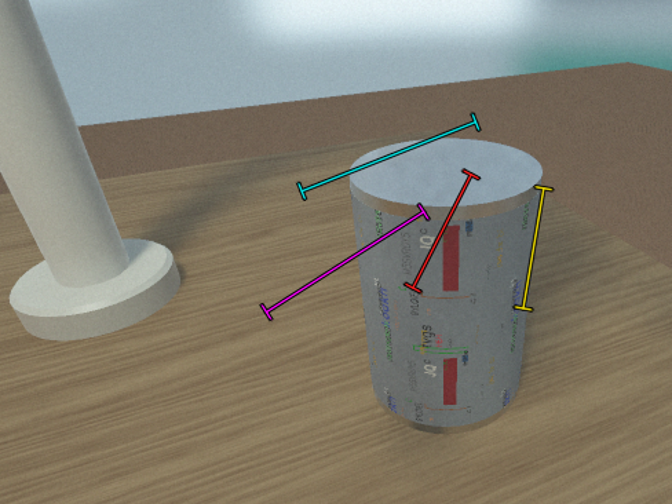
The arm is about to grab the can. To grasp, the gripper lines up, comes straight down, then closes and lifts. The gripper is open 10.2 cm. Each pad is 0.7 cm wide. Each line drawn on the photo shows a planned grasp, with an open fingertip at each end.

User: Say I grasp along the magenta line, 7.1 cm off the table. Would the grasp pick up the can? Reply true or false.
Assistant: false
